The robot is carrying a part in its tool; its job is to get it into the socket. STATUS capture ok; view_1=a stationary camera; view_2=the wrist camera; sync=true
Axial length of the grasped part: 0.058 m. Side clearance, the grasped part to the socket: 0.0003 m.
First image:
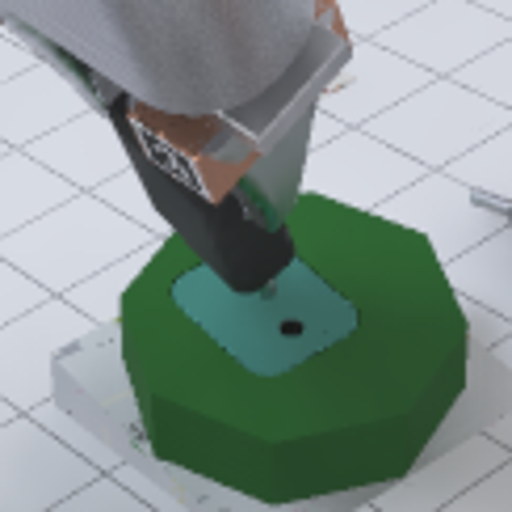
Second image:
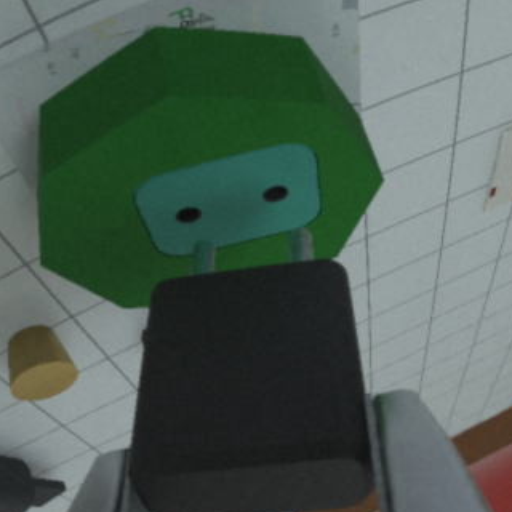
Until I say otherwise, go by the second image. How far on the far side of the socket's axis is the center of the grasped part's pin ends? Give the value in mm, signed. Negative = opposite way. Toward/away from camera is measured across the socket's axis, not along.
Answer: -4.7
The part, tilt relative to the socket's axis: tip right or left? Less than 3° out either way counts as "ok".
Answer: Right
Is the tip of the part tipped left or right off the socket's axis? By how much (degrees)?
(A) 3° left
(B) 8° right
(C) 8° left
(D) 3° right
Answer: B
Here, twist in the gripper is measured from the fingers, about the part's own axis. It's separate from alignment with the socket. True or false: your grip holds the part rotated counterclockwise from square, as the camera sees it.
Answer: False
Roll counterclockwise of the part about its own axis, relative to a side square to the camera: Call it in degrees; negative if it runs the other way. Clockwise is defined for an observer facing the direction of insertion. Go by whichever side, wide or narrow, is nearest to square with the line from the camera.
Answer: 9
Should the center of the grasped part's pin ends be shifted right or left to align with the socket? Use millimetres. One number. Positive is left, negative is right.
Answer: 2.2
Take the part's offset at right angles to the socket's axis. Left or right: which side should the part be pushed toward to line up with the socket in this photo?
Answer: left
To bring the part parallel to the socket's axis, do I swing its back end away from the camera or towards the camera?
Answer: Away
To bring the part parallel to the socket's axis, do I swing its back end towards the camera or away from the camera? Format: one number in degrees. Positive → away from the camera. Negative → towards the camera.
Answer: 20
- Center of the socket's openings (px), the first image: (264, 303)
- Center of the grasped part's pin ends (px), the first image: (240, 264)
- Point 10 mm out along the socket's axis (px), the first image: (264, 271)
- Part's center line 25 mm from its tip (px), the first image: (216, 211)
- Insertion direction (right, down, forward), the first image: [-0.01, 0.74, 0.68]
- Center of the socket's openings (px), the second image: (232, 204)
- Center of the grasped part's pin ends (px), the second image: (251, 240)
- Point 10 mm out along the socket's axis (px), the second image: (240, 242)
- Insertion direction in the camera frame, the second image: [-0.19, -0.91, 0.38]
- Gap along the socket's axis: 13.3 mm
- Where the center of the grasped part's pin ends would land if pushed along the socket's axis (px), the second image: (239, 189)
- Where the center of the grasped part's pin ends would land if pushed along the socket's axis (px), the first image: (241, 307)
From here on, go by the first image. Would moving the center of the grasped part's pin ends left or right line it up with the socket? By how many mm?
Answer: Right, 5.1 mm
